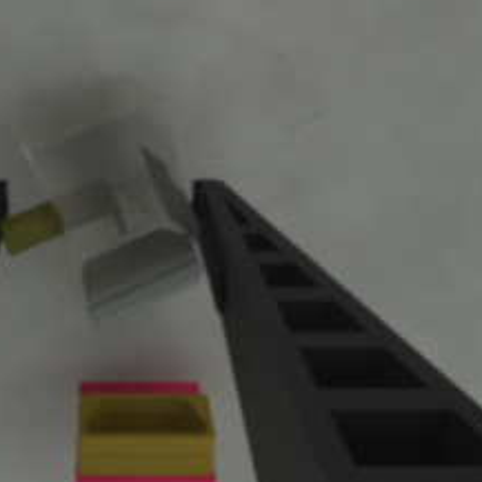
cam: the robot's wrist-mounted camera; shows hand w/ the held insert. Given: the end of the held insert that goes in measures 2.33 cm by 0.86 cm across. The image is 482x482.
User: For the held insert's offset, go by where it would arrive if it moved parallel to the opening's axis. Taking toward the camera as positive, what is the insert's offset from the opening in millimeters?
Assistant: -1.8 mm

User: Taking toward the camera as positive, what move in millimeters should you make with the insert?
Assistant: 1.8 mm

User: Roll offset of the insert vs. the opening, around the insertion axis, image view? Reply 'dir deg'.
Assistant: ccw 18

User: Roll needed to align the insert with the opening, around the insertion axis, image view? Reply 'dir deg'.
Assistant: cw 18

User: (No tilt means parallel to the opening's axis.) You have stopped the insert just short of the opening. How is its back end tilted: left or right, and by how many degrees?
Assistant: Left, 17°

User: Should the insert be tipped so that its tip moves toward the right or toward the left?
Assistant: Its tip should move toward the left.

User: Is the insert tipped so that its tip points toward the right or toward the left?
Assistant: Its tip points toward the right.
